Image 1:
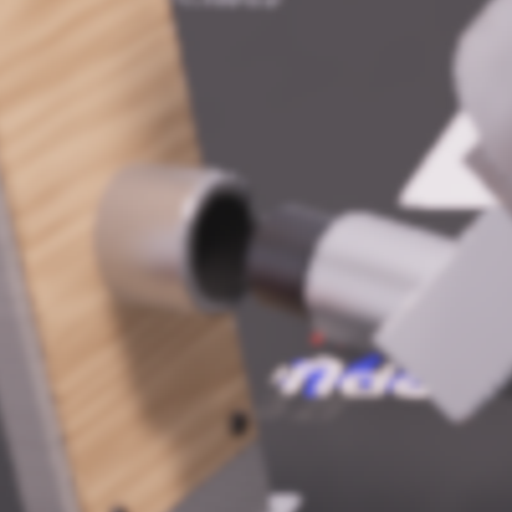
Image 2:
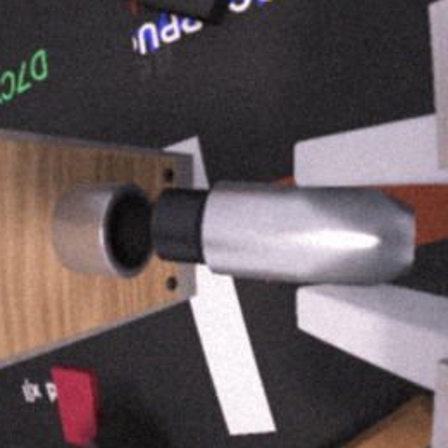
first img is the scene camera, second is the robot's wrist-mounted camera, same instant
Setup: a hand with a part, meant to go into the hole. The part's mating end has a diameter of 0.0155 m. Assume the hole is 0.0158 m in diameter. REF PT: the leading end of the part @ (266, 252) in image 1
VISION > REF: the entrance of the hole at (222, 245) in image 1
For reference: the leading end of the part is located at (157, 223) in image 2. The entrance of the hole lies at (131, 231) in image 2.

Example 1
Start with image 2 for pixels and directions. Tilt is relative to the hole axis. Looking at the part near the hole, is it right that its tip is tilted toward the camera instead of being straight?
Yes
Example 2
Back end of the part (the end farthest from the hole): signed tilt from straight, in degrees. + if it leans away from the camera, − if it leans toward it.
7°
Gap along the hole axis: 6.3 mm
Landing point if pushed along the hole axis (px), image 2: (134, 223)
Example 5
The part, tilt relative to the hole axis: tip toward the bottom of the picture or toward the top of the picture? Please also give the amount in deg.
3° up
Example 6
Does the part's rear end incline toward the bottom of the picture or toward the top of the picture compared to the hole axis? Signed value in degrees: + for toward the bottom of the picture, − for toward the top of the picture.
+3
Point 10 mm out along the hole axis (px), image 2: (170, 232)
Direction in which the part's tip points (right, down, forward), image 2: [-0.99, -0.04, 0.16]
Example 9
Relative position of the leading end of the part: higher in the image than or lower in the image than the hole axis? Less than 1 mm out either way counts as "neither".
Higher
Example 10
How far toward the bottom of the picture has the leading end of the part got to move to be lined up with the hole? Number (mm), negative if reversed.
+1.7
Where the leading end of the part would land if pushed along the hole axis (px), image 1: (229, 247)
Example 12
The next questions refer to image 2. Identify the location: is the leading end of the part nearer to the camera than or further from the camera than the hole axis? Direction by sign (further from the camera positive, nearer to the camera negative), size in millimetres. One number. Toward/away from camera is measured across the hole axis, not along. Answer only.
+0.8
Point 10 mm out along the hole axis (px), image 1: (280, 254)
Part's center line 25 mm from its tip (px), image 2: (272, 231)
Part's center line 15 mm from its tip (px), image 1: (352, 279)
